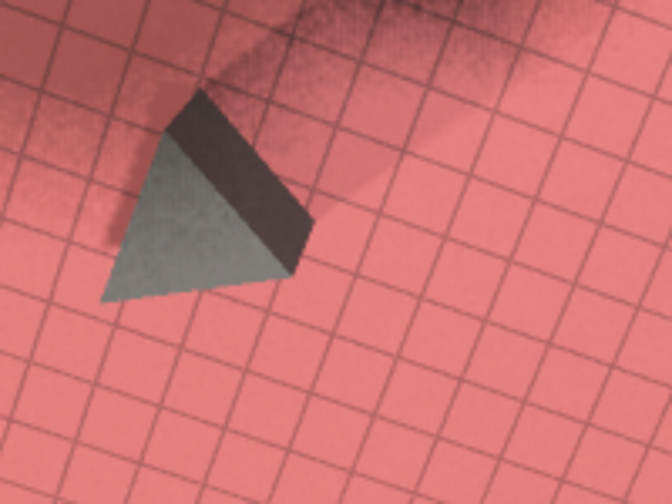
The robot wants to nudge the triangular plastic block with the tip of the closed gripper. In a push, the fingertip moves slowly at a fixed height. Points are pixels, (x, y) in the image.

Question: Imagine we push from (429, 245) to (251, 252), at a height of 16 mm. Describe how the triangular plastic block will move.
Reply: It slides, and turns clockwise by about 35° (seen from above).
